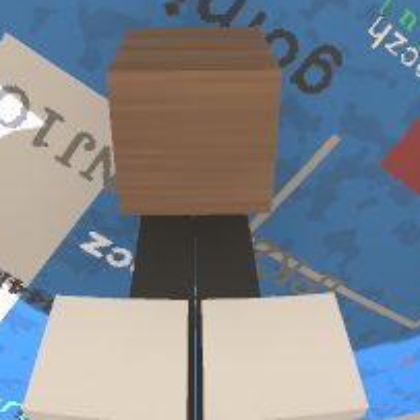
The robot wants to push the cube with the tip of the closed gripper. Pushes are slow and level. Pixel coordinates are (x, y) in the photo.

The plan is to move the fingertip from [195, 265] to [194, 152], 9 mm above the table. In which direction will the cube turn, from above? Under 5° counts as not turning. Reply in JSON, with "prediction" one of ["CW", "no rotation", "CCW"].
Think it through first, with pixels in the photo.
In the photo, it goes mostly up.
The center of mass is at [194, 114]. Projected to the push's height, it's at [194, 106].
The push's line passes through the center of mass.
Pushing up, through the center of mass, slides it with almost no turn.
Answer: {"prediction": "no rotation"}
